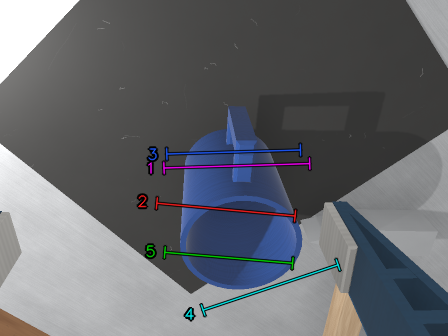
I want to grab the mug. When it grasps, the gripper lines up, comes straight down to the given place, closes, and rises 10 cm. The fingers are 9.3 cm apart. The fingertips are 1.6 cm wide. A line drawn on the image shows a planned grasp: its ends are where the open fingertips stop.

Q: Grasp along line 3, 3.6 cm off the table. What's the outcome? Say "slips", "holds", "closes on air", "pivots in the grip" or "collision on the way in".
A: holds
